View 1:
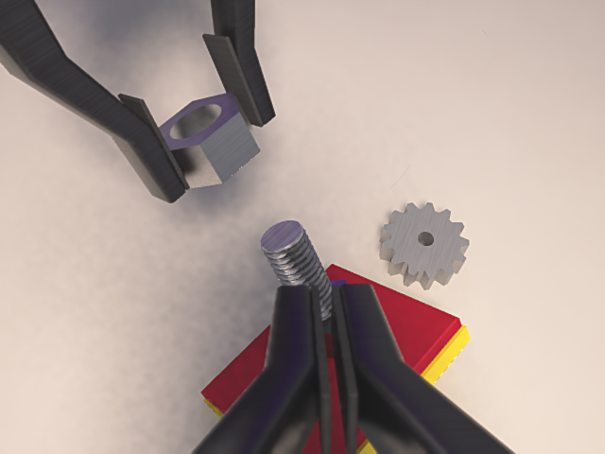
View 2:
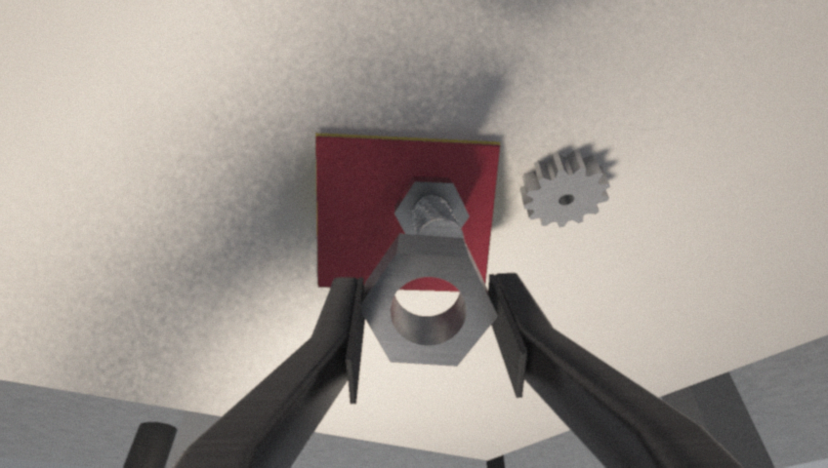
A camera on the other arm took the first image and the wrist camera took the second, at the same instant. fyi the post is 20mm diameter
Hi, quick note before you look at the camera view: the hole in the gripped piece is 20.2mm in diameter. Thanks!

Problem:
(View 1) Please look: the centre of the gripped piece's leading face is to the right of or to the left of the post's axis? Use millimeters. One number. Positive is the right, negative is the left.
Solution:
-7.6

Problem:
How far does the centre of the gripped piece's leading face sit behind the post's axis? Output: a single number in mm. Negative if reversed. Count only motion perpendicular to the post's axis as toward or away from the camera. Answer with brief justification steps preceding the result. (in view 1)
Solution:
View 1: leading end at [218, 159], post at [280, 234]
View 2: leading end at [426, 285], post at [440, 242]
Let g be the gap along the axis, d the offset away from view 1's camera, and s the offset to the right in view 1
s ≈ -7.6 mm
In view 1 it looks 35.3 mm out along the axis: 0.83 g + 0.56 d + 0.01 s = 35.3
In view 2 it looks 11.5 mm out along the axis: 0.32 g - 0.68 d + 0.66 s = 11.5
Solving: g = 44.8 mm, d = -3.2 mm
So: -3.2
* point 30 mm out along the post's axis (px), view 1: [250, 177]
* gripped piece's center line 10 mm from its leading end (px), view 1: [204, 137]
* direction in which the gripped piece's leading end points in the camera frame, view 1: [0.38, 0.71, 0.59]
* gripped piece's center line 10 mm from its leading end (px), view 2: [427, 300]
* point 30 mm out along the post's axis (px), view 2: [448, 269]
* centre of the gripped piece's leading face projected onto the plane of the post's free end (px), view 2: [419, 241]
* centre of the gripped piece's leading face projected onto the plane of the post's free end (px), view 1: [266, 247]

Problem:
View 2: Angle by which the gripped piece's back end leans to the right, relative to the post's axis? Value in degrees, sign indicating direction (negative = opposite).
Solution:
-2
